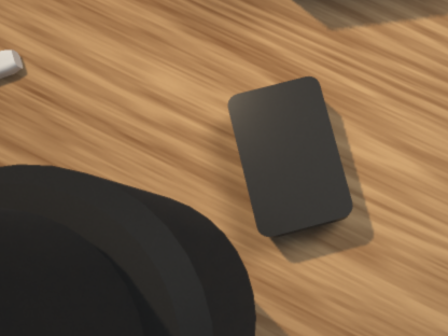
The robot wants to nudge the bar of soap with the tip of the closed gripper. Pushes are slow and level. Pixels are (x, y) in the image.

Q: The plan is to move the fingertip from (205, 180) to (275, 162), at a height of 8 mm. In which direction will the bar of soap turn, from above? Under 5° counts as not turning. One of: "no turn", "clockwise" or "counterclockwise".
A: no turn

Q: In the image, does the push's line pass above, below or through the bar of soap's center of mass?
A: Through it

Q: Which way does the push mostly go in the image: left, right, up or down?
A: right
